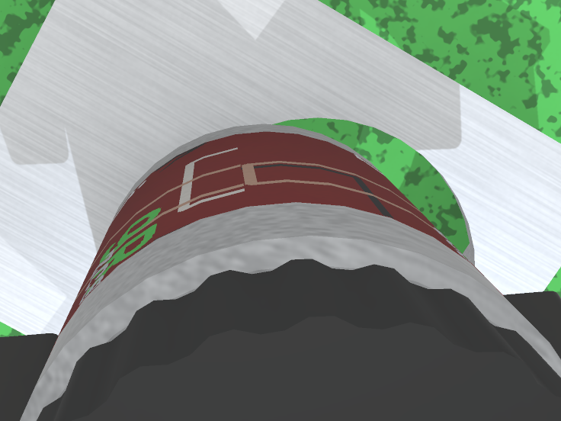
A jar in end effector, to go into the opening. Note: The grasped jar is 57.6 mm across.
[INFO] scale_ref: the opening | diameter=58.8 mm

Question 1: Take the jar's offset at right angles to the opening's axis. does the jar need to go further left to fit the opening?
no

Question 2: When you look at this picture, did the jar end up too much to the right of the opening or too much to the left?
left

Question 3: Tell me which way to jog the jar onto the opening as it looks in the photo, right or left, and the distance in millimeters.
Right, 9.7 millimeters

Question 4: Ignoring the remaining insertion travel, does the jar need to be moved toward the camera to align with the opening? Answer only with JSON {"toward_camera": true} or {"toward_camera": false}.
{"toward_camera": false}

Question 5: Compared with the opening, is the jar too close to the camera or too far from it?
Too close

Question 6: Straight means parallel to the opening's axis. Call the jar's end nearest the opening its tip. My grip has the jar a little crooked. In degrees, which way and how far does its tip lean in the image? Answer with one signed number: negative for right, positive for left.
2°

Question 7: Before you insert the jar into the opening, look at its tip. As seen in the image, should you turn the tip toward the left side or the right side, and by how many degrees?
The right side, 2 degrees
